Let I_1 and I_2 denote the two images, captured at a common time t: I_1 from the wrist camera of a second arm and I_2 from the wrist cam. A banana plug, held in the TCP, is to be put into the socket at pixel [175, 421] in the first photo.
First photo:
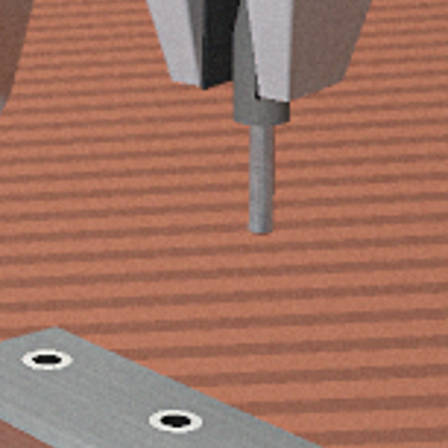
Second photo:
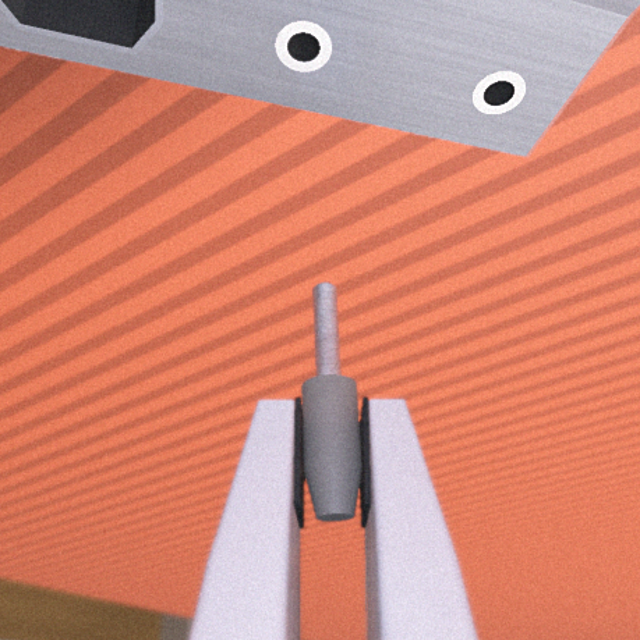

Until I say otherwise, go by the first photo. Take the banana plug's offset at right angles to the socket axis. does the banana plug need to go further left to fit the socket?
yes
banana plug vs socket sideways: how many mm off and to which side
11.7 mm, right
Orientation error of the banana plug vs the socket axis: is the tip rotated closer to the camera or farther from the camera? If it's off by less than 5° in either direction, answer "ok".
ok
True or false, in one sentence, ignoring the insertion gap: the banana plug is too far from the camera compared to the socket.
True, it is too far from the camera.
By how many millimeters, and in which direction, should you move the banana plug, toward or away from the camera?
24.0 mm toward the camera
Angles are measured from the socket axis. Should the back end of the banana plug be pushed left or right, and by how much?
Right, 2°
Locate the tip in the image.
(261, 232)
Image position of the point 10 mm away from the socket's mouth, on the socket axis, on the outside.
(177, 356)
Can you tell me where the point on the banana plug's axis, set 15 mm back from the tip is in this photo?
(261, 138)
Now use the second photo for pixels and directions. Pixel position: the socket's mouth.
(303, 47)
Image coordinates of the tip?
(324, 286)
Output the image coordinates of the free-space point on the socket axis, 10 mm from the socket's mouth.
(303, 101)
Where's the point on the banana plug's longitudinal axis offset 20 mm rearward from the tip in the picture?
(329, 398)
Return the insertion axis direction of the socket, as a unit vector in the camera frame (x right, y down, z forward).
[-0.01, -0.93, 0.36]
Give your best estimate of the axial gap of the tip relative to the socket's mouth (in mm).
21.6
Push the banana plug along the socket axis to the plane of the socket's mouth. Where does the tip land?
(324, 182)
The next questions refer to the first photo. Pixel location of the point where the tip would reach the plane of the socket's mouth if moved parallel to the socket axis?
(255, 364)
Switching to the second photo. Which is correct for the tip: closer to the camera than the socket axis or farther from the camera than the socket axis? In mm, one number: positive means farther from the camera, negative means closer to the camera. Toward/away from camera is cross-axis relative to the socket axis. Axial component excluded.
26.5
